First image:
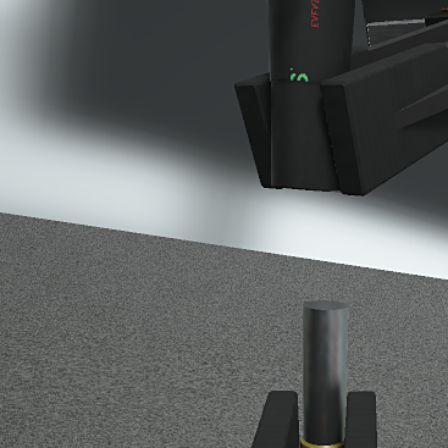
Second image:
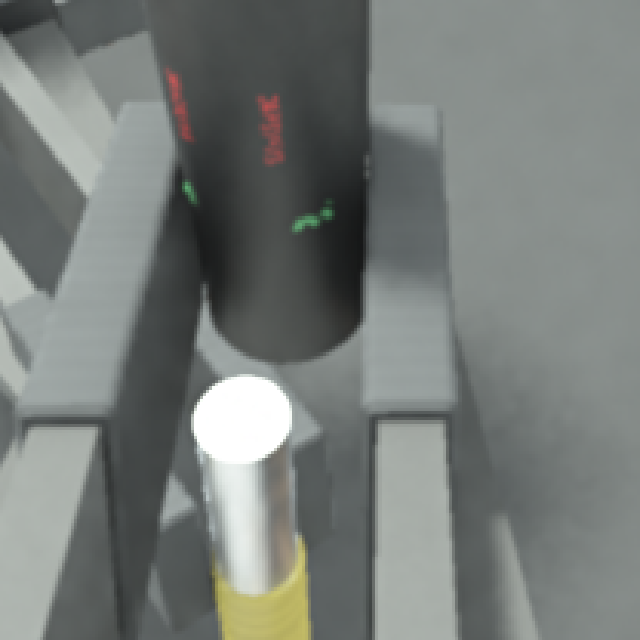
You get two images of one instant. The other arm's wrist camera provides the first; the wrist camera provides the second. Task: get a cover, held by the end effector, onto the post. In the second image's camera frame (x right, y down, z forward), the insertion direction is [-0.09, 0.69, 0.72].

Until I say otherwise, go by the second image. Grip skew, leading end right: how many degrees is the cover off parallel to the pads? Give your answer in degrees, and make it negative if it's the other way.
1

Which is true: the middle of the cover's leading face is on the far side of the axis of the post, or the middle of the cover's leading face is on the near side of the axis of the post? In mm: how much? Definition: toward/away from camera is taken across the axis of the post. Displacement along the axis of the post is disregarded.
2.1 mm to the near side

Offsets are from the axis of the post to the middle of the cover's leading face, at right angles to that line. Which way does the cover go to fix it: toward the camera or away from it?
Away from the camera, 2.1 mm.

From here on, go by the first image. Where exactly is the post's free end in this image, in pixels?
[325, 305]

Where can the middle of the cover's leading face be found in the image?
[307, 188]

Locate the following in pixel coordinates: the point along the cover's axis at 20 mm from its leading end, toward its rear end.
[310, 82]

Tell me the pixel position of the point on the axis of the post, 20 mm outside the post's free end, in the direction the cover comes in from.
[326, 207]

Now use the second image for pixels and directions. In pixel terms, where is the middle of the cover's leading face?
[290, 296]

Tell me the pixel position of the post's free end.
[242, 418]

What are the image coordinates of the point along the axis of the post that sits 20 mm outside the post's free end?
[229, 306]

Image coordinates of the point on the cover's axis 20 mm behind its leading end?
[275, 154]

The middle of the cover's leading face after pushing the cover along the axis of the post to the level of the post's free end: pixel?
[298, 429]

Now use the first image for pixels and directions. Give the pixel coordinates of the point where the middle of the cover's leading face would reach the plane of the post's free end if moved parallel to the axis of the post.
[308, 300]
